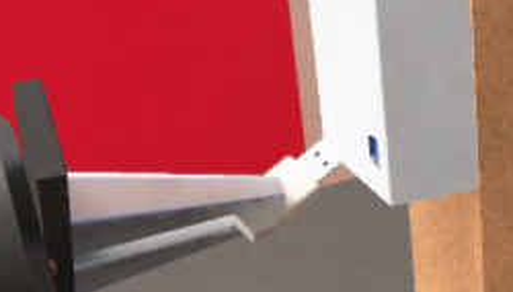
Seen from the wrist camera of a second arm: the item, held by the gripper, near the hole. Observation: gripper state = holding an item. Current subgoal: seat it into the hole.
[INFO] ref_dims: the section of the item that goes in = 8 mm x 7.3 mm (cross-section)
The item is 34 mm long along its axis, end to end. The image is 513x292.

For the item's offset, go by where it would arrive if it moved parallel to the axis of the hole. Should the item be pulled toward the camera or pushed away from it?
pulled
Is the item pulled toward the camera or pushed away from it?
pushed
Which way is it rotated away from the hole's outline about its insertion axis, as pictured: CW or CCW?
CCW
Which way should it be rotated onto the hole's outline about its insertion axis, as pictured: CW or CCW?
CW
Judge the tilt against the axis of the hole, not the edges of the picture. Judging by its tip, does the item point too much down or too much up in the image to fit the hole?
up
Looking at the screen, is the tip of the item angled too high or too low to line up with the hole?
Too high
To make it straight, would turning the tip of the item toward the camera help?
Yes
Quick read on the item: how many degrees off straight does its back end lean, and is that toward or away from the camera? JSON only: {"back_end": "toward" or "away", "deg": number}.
{"back_end": "toward", "deg": 6}
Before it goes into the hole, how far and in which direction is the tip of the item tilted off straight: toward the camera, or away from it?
6° away from the camera
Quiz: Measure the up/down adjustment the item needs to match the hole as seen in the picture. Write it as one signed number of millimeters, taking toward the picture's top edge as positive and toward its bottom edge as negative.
-1.5 mm
